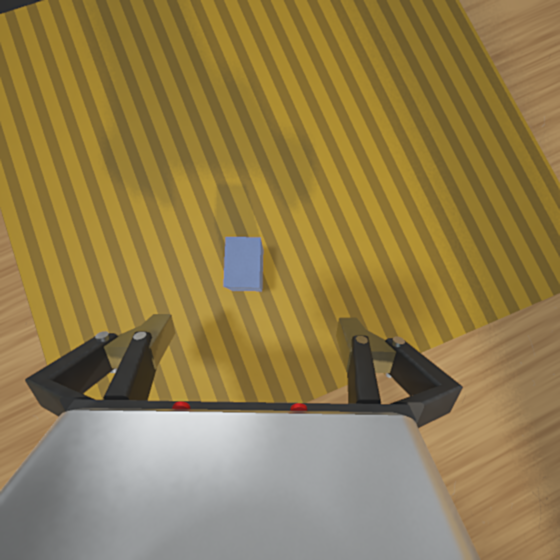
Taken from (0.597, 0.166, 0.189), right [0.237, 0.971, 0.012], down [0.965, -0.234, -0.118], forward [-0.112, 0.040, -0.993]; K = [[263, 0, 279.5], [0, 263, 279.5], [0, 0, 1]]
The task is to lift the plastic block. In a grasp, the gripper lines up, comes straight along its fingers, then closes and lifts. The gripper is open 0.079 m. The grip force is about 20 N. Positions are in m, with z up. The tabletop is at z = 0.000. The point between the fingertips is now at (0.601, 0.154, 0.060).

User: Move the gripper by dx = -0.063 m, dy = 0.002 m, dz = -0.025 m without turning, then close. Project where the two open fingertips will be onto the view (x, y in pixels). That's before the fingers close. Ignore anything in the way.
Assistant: (172, 219) and (303, 221)

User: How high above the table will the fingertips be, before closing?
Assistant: 0.035 m

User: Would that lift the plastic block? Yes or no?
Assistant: No

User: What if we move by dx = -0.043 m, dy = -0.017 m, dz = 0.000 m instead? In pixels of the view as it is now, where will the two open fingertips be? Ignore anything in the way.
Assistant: (122, 247) and (281, 250)

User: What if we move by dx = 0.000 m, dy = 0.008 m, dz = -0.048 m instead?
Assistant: (213, 317) and (332, 320)

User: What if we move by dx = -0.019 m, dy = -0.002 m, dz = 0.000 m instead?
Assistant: (162, 287) and (323, 290)
